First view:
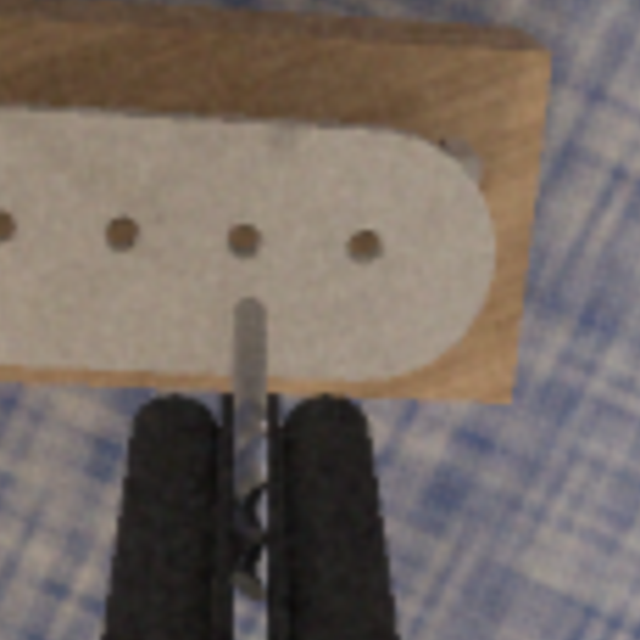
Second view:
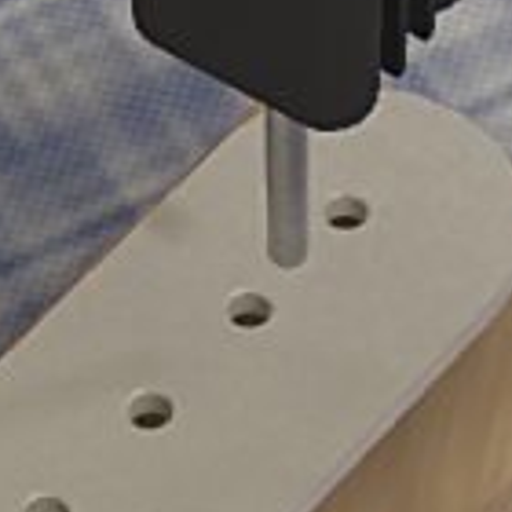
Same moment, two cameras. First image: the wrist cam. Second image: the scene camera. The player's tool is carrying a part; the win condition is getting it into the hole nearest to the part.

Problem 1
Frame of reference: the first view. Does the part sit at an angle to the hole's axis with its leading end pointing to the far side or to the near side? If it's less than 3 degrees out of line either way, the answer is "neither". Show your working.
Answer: Leading end at (249,311)
50 mm back along its center line: (249,573)
If it were straight, that would be at (301,540)
The difference has a component of 21.3 px to the far side
At about 11.74 px/mm, that's 21.3 / 11.74 = 1.8 mm
Its back end leans asin(1.8 / 50) = 2° that way, so its leading end points to the near side
So: neither

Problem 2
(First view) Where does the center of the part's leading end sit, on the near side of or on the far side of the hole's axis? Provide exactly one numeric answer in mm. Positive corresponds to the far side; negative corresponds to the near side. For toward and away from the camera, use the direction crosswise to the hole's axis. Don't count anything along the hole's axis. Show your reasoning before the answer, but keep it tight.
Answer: The first view: leading end at (249,311), hole at (244,240)
The second view: leading end at (288,252), hole at (249,307)
Let g be the gap along the axis, d the offset away from the first view's camera, and s the offset to the right in the first view
s ≈ -1.2 mm
In the first view it looks 7.4 mm out along the axis: 0.32 g + 0.95 d + 0.01 s = 7.4
In the second view it looks 4.5 mm out along the axis: 0.61 g - 0.3 d + 0.74 s = 4.5
Solving: g = 10.9 mm, d = 4.1 mm
So: 4.1

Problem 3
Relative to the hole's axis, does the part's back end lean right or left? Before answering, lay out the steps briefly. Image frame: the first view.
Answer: Leading end at (249,311)
50 mm back along its center line: (249,573)
If it were straight, that would be at (301,540)
The difference has a component of 58.2 px left
At about 12.79 px/mm, that's 58.2 / 12.79 = 4.6 mm
Its back end leans asin(4.6 / 50) = 5° that way, so its leading end points right
So: Left

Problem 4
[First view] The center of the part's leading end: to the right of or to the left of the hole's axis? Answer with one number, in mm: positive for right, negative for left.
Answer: -1.2
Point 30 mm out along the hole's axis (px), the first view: (269,340)
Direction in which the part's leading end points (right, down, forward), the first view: [0.00, -0.26, 0.96]
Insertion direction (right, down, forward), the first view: [-0.08, -0.21, 0.97]
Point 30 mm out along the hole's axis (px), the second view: (245,82)
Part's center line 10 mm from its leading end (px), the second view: (287,187)
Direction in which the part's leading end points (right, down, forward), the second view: [0.05, 0.54, 0.84]
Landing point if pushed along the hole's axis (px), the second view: (288,331)
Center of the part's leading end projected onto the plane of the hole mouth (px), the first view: (241,277)

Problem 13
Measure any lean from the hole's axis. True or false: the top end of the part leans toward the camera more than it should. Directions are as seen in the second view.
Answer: True

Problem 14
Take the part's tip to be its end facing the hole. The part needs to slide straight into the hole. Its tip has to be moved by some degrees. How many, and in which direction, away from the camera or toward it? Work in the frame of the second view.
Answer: 6 degrees, toward the camera.
